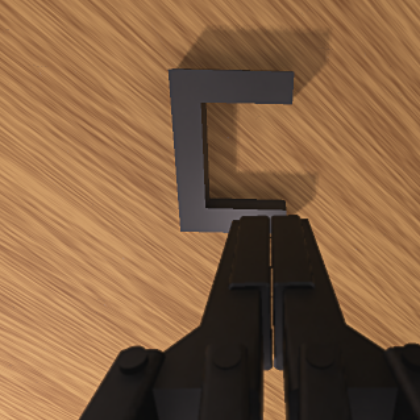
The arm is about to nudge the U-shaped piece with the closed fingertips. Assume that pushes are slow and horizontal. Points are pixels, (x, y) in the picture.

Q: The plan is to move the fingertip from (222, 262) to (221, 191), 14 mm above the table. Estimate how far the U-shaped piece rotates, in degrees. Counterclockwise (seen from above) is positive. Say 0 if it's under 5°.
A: 0
